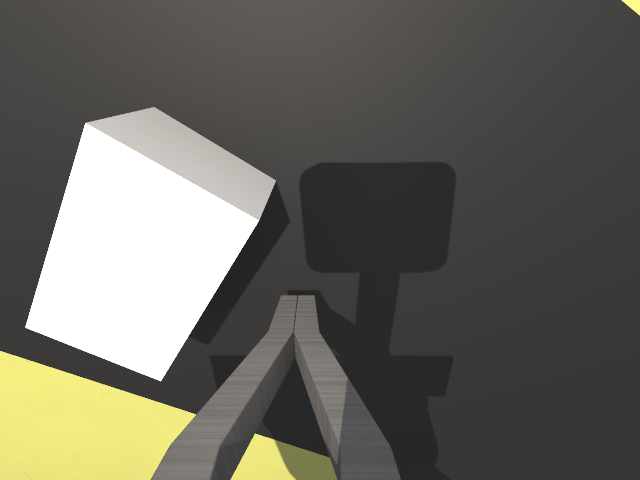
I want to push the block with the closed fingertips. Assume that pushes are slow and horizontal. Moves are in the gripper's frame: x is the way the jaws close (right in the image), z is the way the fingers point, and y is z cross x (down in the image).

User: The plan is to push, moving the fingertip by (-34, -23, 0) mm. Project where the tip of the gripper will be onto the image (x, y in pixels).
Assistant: (197, 255)

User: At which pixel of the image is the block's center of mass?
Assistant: (157, 249)

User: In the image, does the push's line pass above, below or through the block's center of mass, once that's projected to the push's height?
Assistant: Through it

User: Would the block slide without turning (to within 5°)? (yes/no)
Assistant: yes

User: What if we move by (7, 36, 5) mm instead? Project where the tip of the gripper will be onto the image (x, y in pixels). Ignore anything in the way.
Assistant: (318, 366)
